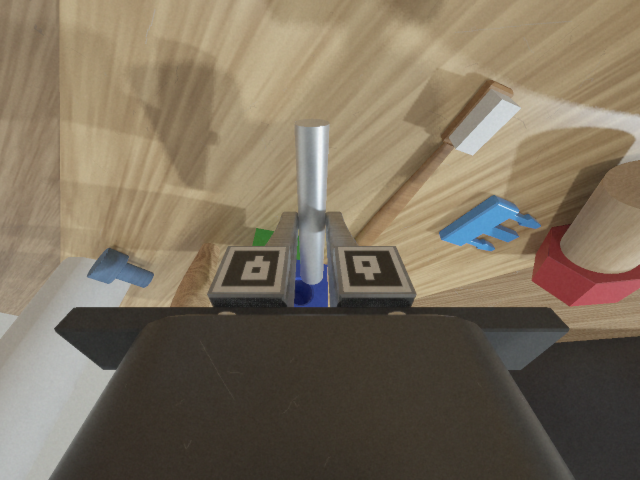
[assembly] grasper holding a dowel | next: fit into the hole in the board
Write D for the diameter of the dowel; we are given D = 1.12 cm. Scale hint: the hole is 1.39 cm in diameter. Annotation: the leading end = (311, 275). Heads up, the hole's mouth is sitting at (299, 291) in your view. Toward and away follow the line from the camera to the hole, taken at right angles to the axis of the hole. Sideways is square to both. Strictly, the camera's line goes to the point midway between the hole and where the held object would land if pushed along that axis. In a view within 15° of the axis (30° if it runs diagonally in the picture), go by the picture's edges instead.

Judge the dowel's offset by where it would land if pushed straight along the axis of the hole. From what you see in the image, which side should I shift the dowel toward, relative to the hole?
The left
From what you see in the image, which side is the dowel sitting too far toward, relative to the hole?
The right
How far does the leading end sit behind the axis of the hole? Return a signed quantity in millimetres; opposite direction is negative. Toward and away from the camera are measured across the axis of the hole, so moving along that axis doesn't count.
5
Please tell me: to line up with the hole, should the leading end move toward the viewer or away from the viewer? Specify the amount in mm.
toward, 5 mm
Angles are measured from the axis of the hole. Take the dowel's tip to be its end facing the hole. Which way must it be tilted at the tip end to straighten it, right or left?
left
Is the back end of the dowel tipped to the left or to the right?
left
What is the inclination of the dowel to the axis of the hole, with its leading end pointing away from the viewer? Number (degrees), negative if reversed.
-8
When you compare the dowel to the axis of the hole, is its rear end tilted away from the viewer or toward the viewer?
away
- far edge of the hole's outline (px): (306, 281)
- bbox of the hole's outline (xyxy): [286, 278, 312, 304]
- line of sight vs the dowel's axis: 41°
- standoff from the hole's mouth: 11 mm
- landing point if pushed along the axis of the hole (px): (306, 284)
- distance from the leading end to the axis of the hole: 5 mm
